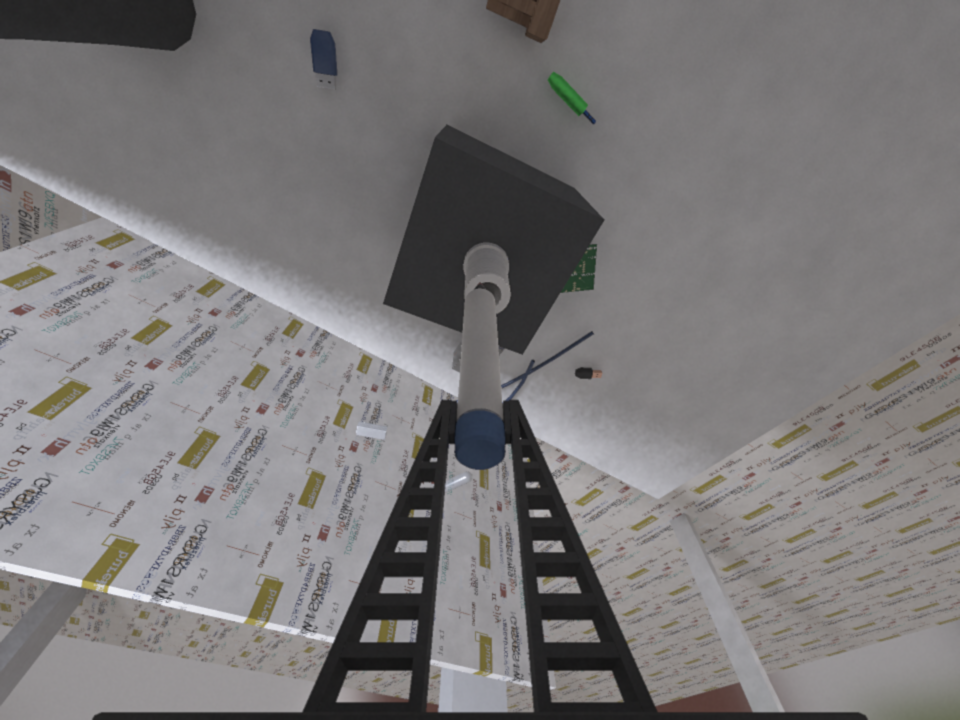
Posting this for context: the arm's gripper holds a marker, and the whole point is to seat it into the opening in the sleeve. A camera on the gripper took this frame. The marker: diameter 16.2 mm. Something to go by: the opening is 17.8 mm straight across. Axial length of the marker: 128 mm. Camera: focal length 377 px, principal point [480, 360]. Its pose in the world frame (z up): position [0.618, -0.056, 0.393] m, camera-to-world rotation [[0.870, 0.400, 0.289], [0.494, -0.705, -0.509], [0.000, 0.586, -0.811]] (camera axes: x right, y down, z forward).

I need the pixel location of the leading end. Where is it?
[479, 283]

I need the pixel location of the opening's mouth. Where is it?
[487, 295]

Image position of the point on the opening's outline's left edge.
[473, 295]

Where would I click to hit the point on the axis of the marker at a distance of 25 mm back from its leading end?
[479, 303]

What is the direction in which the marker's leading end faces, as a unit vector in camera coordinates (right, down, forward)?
[0.00, -0.59, 0.81]

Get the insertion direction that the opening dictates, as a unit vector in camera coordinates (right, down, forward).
[0.00, -0.59, 0.81]

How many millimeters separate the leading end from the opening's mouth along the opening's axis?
10 mm

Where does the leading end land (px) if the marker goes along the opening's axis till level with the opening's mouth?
[479, 276]

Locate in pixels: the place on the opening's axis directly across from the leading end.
[487, 302]

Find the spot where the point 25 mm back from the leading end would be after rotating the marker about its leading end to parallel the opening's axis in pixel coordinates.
[479, 303]

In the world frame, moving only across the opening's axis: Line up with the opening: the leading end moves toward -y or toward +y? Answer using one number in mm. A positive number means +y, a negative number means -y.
-9

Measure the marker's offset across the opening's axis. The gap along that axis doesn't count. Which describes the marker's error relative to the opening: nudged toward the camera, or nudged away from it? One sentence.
It's nudged toward the camera.

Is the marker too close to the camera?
Yes.

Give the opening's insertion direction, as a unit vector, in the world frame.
[0.00, 0.00, -1.00]

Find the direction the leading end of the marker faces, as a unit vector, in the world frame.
[0.00, 0.00, -1.00]

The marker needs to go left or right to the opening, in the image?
Right

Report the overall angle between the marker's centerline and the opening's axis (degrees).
0
